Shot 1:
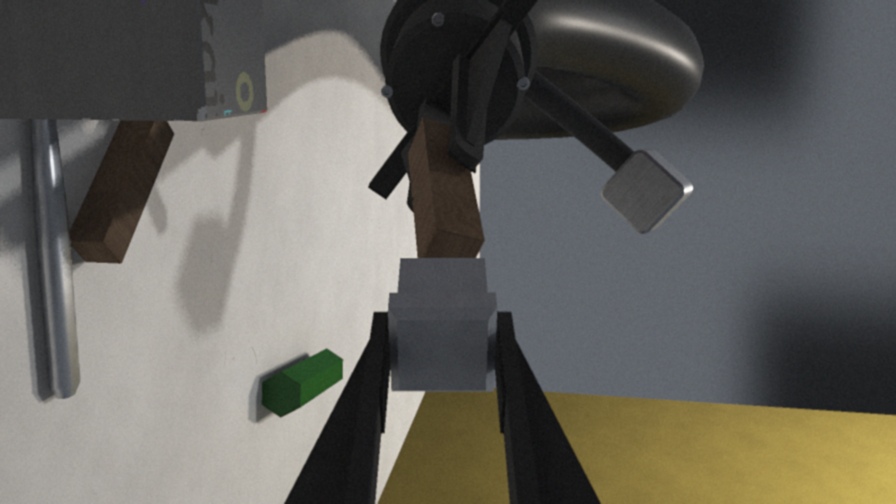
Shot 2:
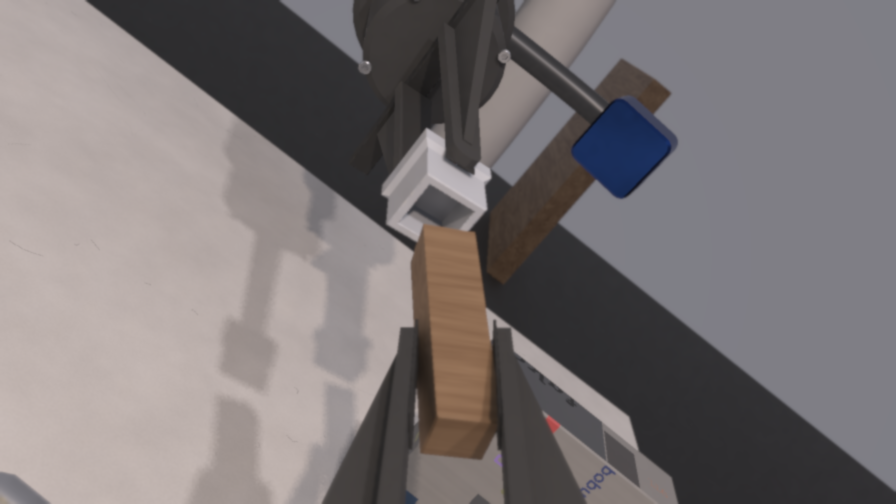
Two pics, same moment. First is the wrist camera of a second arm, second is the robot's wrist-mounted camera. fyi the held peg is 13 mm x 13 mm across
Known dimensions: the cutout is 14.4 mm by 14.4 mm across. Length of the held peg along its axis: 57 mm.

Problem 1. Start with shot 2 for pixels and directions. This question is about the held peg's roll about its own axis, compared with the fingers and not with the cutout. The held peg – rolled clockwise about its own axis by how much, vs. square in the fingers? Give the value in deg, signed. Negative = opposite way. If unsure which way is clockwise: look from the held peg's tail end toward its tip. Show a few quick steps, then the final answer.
Across its tip, its midline runs from [418, 242] to [465, 250]
Square in the fingers, that would run from [417, 247] to [466, 245]
So it's rolled about 16° clockwise
Final answer: 16

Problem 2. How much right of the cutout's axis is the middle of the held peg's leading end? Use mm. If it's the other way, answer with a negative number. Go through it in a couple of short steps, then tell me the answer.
Tip at [442, 246], cutout at [436, 217]
Gap along the axis ≈ 16.5 mm
Pushed straight in, it lands at [441, 211]
Its miss has a component of 5.0 px right
Scale that way ≈ 3.78 px/mm
Offset = 5.0 / 3.78 = 1.3 mm
Final answer: 1.3

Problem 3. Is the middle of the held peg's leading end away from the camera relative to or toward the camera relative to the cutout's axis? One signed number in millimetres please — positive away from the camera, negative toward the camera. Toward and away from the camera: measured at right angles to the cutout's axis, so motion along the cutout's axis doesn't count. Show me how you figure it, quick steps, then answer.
Shot 2: tip at [442, 246], cutout at [436, 217]
Shot 1: tip at [451, 255], cutout at [442, 292]
Let g be the gap along the axis, d the offset away from shot 2's camera, and s the offset to the right in shot 2
s ≈ 1.3 mm
In shot 2 it looks 7.2 mm out along the axis: 0.53 g + 0.85 d = 7.2
In shot 1 it looks 2.2 mm across the axis (right is positive): -0.81 d + 0.59 s = 2.2
Solving: g = 16.4 mm, d = -1.8 mm
Final answer: -1.8

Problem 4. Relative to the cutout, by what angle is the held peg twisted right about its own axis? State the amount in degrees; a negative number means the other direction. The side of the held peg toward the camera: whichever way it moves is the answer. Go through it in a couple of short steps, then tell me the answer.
Across its tip, its midline runs from [418, 242] to [465, 250]
Matched to the cutout, that would run from [422, 236] to [461, 256]
So it's rolled about 21° left
Final answer: -21

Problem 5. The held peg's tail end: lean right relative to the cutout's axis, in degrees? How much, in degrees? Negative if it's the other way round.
3

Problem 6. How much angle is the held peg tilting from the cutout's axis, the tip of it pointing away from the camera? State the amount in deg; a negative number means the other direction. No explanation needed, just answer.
-8

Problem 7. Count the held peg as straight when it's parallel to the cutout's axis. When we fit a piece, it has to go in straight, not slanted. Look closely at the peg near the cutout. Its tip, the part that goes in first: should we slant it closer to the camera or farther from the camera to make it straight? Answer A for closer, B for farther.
B
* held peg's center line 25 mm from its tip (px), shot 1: [443, 199]
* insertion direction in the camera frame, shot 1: [0.00, 0.52, -0.86]
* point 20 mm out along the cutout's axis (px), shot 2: [436, 260]
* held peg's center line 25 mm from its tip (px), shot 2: [449, 320]
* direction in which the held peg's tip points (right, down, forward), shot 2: [-0.06, -0.67, 0.74]
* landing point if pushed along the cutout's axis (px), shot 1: [452, 292]
